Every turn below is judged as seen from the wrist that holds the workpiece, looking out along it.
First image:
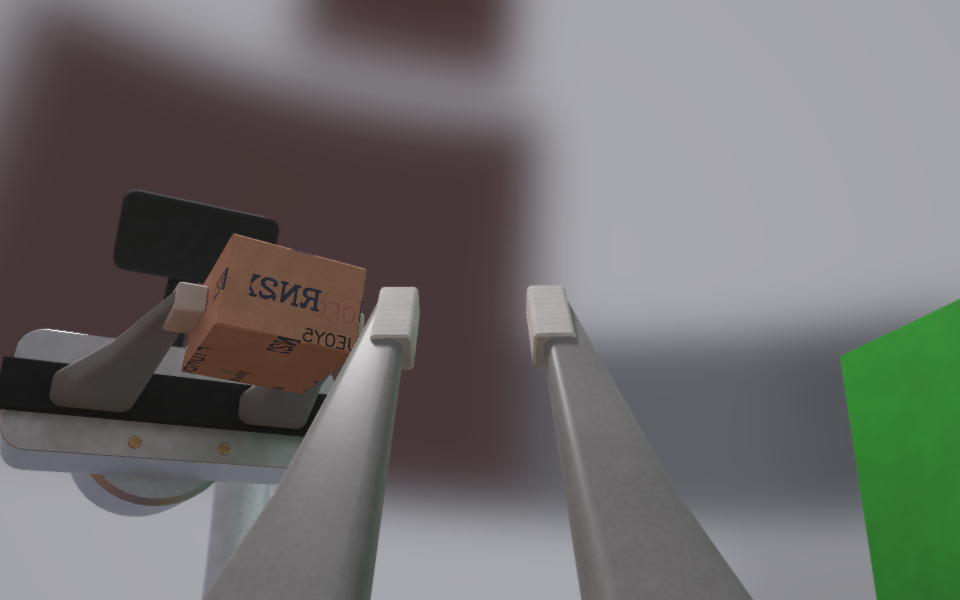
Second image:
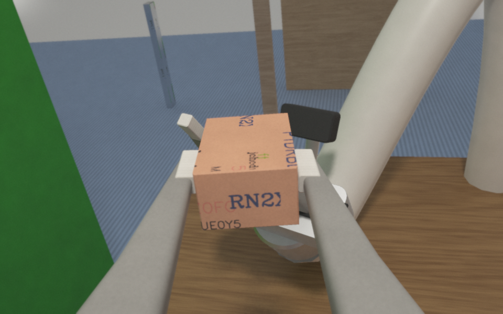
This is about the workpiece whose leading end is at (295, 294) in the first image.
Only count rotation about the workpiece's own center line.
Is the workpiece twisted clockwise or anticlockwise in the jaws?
anticlockwise
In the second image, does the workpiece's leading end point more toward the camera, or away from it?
away
